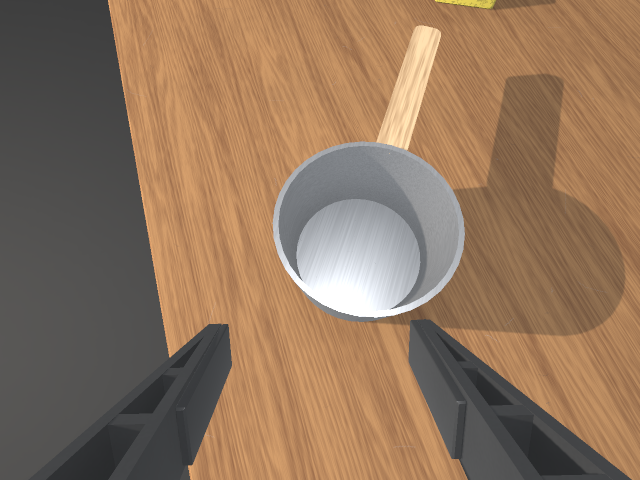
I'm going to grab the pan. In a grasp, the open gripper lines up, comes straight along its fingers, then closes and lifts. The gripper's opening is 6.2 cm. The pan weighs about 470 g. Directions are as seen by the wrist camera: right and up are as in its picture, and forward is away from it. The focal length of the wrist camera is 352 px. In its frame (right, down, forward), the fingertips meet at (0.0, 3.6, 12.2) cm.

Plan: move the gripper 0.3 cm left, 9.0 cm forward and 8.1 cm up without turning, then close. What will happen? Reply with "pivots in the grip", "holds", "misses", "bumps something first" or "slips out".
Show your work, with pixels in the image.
Open fingertips: (264, 165) and (366, 163)
Their height above the table: 8.2 cm
Way in: clear.
Between the pads: nothing. They close 1.4 cm short of it.
Answer: misses
